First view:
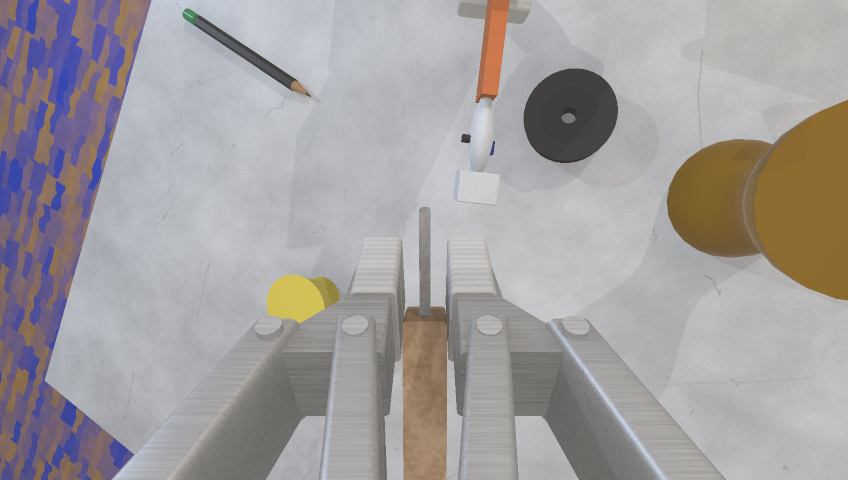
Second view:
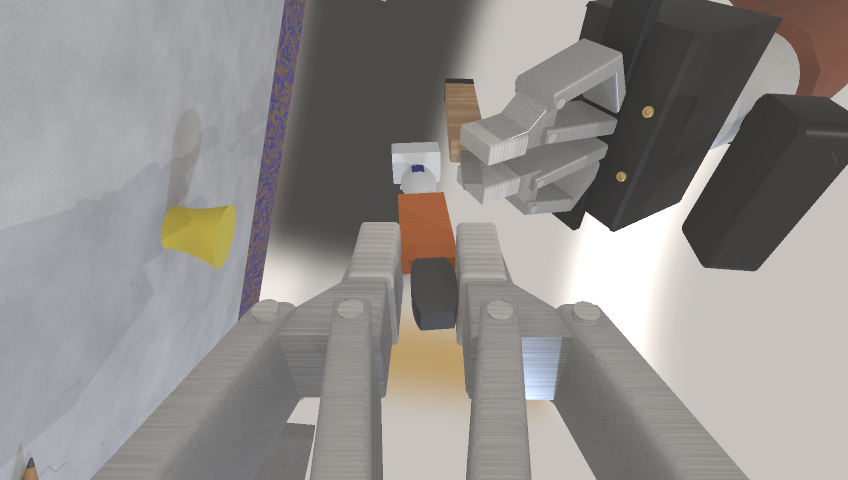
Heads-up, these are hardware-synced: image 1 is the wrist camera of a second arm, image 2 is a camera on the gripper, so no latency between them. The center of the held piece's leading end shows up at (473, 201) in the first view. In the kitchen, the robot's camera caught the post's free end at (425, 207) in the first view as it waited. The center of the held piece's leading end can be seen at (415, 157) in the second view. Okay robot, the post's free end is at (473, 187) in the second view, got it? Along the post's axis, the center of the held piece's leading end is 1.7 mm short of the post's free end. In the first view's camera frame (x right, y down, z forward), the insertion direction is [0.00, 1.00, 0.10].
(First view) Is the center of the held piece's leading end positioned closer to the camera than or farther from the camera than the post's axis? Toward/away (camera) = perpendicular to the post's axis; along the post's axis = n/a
farther

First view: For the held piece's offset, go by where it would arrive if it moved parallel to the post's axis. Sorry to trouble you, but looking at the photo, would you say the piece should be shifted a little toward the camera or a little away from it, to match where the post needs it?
toward

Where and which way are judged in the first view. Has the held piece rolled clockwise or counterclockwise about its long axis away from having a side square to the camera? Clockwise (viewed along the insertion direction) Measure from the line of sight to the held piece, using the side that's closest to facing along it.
counterclockwise

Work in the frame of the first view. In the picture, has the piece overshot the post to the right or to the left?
It has overshot to the right.

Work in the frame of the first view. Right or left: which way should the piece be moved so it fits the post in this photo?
left

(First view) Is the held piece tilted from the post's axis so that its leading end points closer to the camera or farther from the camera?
farther

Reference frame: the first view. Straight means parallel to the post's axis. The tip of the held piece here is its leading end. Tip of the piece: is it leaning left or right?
Left.

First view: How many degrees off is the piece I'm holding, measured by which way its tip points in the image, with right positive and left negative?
-6°

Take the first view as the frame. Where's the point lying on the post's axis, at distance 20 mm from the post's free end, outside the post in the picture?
(425, 126)

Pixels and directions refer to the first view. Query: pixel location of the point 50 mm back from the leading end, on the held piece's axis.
(494, 29)

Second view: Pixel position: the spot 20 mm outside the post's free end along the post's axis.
(478, 219)

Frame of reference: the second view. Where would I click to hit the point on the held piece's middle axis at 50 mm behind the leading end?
(425, 235)

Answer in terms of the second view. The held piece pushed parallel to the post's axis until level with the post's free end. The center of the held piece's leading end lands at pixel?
(415, 155)

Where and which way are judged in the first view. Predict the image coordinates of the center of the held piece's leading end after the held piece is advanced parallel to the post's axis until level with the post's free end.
(473, 207)

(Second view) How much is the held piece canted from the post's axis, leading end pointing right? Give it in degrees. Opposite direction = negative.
-5

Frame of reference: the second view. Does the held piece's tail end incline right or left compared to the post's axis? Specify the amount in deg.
right, 5°
